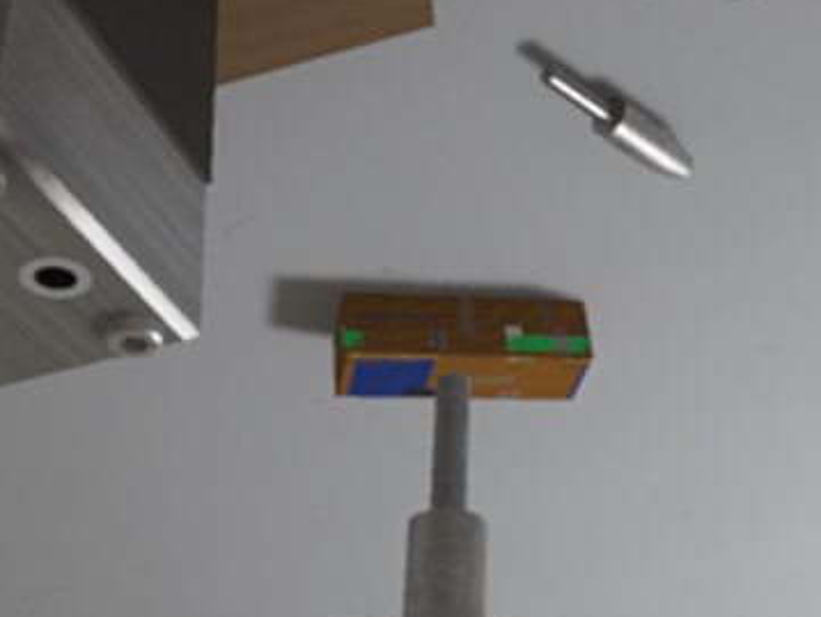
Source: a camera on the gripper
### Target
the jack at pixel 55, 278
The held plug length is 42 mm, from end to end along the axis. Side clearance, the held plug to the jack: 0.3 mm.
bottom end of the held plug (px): (453, 377)
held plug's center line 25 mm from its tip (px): (445, 587)
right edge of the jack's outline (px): (77, 278)
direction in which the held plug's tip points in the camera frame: [0.00, -0.83, 0.56]
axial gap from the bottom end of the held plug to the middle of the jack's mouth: 10.3 mm
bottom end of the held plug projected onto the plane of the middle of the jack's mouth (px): (446, 304)
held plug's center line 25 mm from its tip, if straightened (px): (473, 584)

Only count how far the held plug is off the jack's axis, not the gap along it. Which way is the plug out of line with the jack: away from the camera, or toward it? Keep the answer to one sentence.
It is out of line away from the camera.

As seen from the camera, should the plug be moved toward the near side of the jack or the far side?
near

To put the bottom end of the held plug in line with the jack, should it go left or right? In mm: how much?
left, 43.7 mm

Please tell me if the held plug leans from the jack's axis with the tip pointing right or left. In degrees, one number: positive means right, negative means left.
+7
